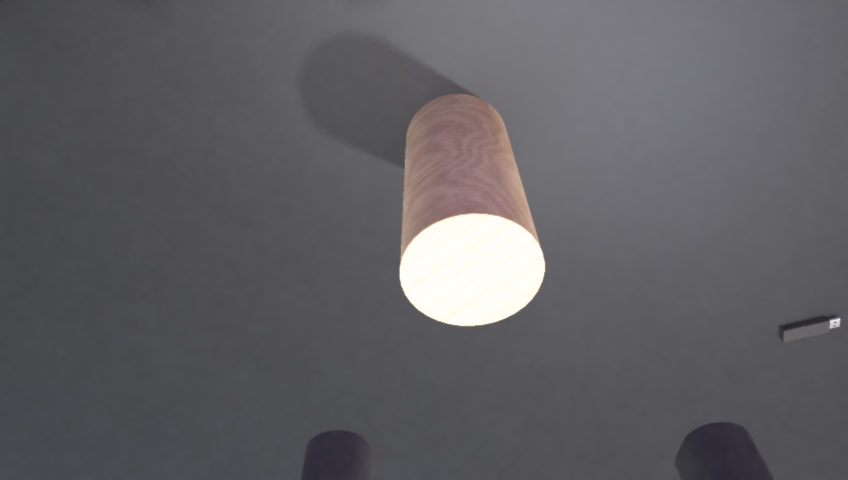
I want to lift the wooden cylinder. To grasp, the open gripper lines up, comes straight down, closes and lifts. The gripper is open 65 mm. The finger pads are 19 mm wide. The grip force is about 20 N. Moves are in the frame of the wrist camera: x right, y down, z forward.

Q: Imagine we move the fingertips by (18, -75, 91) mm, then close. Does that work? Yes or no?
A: No

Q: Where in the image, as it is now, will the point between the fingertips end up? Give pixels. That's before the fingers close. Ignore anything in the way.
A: (526, 161)

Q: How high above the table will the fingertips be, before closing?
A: 73 mm

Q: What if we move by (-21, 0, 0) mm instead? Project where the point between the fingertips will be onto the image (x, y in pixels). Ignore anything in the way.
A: (428, 451)

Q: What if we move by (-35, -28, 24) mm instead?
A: (370, 308)

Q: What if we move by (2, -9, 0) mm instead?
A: (535, 408)

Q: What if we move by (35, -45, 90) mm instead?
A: (573, 241)

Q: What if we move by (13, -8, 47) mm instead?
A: (539, 364)

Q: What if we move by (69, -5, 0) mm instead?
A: (845, 425)
